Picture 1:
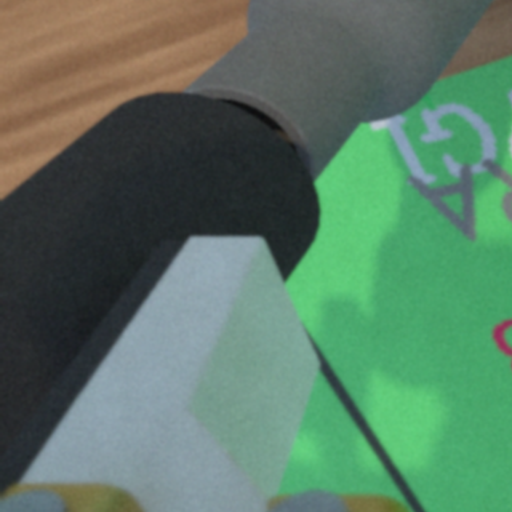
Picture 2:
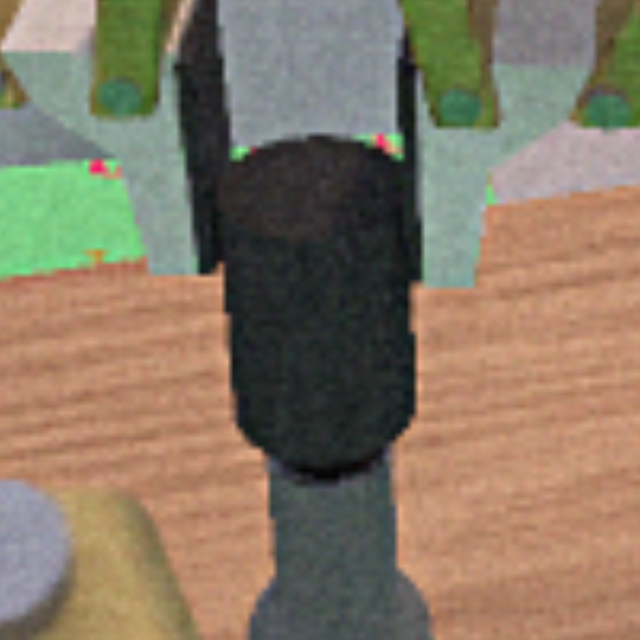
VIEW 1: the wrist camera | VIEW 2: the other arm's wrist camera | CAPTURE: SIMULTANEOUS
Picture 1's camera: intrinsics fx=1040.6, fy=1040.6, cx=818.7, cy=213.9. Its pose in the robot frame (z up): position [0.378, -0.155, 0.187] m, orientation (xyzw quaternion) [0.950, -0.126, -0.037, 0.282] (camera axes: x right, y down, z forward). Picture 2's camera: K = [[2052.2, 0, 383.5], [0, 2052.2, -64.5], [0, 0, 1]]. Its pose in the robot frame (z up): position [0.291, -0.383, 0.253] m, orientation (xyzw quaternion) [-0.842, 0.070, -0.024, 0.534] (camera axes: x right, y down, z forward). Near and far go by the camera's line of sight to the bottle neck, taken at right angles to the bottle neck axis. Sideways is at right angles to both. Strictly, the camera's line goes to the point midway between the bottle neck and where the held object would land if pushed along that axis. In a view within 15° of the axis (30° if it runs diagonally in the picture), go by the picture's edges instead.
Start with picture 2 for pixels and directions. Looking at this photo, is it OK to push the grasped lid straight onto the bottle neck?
Yes. It's lined up and straight, so slide it straight on.
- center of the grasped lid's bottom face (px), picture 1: (209, 188)
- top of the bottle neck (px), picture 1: (237, 152)
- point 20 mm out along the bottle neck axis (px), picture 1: (128, 267)
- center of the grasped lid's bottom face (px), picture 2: (325, 407)
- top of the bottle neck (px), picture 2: (329, 444)
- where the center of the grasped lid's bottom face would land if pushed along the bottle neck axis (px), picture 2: (327, 448)
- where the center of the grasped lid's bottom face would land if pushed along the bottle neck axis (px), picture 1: (238, 157)

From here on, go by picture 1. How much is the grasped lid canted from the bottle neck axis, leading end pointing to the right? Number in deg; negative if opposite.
0

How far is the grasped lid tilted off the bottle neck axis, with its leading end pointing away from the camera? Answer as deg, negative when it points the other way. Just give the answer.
0

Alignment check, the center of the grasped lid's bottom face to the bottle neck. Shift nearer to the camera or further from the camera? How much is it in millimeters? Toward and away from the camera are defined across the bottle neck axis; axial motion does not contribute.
nearer, 0.5 mm
